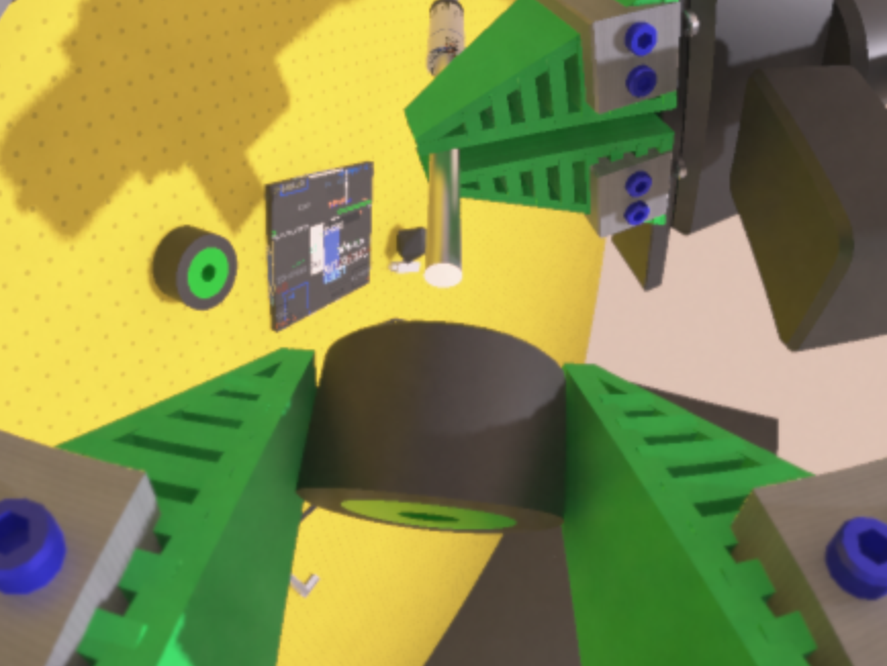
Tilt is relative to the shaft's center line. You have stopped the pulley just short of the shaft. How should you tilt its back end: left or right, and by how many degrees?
Right, 5°
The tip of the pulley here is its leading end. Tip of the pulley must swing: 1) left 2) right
1
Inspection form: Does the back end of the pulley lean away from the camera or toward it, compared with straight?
The back end leans 5° away from the camera.
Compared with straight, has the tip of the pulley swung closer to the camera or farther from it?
closer
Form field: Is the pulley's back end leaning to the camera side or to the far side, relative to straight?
The back end leans 5° to the far side.
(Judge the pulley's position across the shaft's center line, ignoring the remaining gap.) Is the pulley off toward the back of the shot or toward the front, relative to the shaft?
Toward the front
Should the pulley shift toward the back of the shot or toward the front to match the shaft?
Toward the back
